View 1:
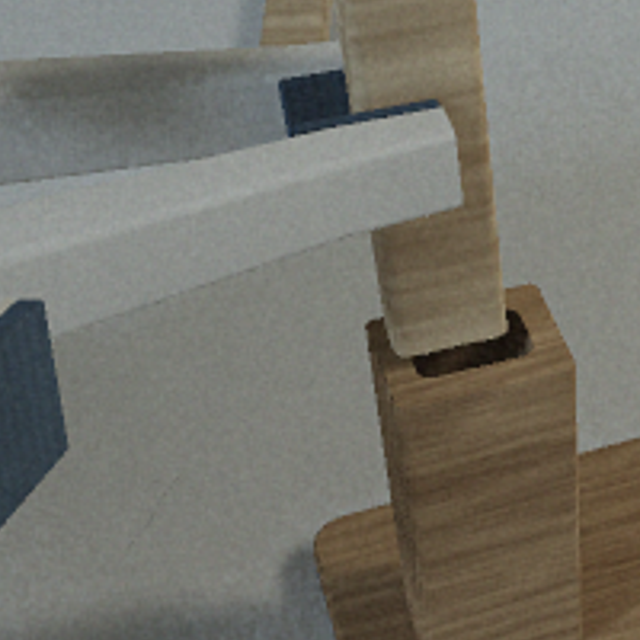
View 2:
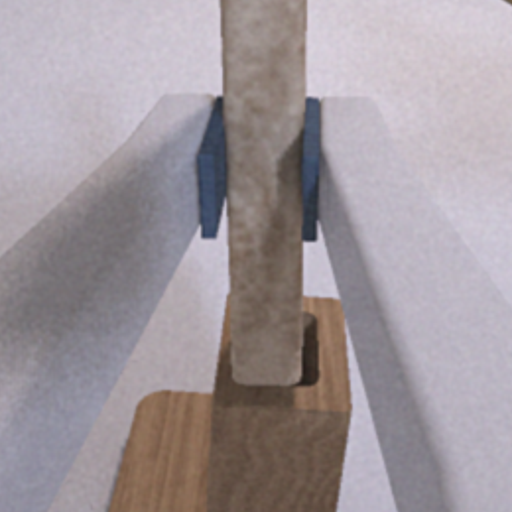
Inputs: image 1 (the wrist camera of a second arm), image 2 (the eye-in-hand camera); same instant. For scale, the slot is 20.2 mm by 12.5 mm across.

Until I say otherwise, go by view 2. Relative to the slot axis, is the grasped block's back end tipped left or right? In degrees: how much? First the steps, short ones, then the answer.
Lower end at (269, 349)
50 mm back along its center line: (267, 82)
If it were straight, that would be at (293, 83)
The difference has a component of 26.0 px left
At about 6.71 px/mm, that's 26.0 / 6.71 = 3.9 mm
Its back end leans asin(3.9 / 50) = 4° that way, so its lower end points right
Answer: 4° left

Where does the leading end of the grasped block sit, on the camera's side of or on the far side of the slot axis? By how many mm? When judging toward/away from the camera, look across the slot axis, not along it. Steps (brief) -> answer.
View 2: lower end at (269, 349), slot at (284, 345)
View 1: lower end at (446, 330), slot at (469, 342)
Let g be the gap along the axis, d the offset away from view 2's camera, and s the offset to the right in view 2
s ≈ -2.6 mm
In view 2 it looks -0.9 mm out along the axis: 0.77 g + 0.64 d + 0.01 s = -0.9
In view 1 it looks -3.6 mm across the axis (right is positive): 0.98 d + 0.18 s = -3.6
Solving: g = 1.5 mm, d = -3.2 mm
Answer: 3.2 mm to the camera's side

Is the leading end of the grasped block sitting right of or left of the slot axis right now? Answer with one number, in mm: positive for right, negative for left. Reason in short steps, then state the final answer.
Lower end at (269, 349), slot at (284, 345)
Gap along the axis ≈ 1.5 mm
Pushed straight in, it lands at (268, 355)
Its miss has a component of 14.5 px left
Scale that way ≈ 5.62 px/mm
Offset = 14.5 / 5.62 = 2.6 mm
Answer: -2.6

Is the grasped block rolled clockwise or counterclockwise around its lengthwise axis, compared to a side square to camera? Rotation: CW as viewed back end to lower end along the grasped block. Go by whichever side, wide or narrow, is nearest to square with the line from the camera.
clockwise
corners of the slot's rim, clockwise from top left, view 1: (400, 332), (515, 305), (537, 352), (419, 381)
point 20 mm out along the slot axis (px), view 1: (460, 250)
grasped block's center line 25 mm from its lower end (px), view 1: (430, 205)
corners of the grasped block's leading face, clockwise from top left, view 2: (245, 316), (298, 317), (295, 385), (236, 384)
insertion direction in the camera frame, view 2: [-0.09, 0.91, 0.40]
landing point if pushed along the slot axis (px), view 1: (447, 336)

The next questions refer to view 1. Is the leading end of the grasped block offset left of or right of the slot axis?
left

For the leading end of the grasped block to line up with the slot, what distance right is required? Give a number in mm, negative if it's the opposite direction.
3.5

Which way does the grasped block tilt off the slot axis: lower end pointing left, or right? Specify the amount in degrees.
1° right
